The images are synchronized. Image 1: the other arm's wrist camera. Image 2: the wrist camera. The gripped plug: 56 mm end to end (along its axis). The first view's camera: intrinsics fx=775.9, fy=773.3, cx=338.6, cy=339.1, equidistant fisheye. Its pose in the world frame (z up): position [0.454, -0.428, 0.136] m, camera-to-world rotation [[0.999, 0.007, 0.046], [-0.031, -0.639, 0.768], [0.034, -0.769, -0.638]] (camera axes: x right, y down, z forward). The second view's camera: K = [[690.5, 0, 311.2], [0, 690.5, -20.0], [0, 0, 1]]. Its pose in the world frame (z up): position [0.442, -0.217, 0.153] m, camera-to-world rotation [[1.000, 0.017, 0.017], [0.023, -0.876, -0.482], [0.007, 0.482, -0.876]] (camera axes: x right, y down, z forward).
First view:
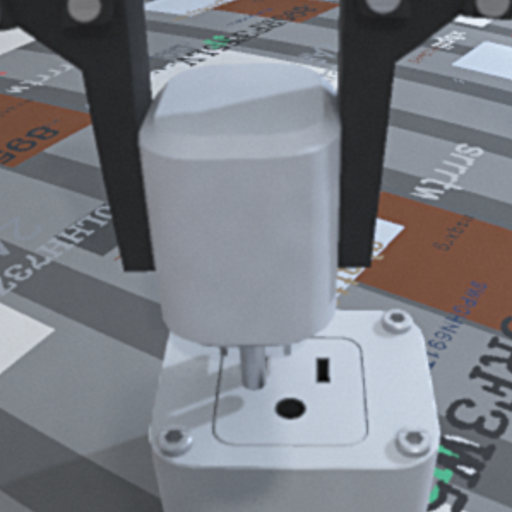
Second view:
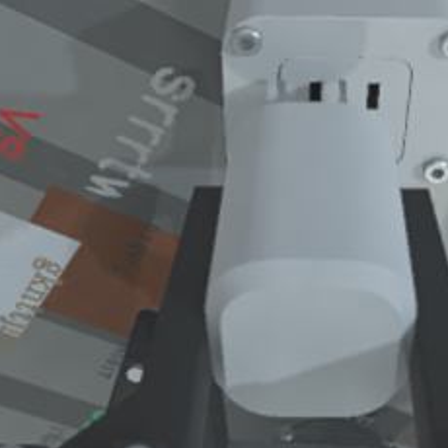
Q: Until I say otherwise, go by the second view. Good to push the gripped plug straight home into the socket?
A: No. Shift the gripped plug 6.8 mm right and 4.2 mm away from the camera. Then slide it straight in.
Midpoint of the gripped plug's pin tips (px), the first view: (255, 363)
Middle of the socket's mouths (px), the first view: (290, 387)
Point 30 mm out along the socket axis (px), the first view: (290, 260)
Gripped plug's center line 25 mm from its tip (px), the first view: (249, 258)
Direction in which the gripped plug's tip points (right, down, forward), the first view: [-0.02, 0.77, 0.64]
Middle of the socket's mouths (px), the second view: (343, 114)
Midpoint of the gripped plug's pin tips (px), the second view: (312, 109)
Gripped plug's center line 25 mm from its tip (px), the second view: (311, 196)
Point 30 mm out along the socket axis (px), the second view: (350, 220)
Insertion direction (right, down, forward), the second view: [-0.01, -0.48, 0.88]
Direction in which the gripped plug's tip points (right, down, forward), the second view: [0.01, -0.48, 0.88]
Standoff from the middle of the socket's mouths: 2.8 mm
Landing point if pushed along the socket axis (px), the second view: (312, 101)
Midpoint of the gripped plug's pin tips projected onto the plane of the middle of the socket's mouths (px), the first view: (256, 374)
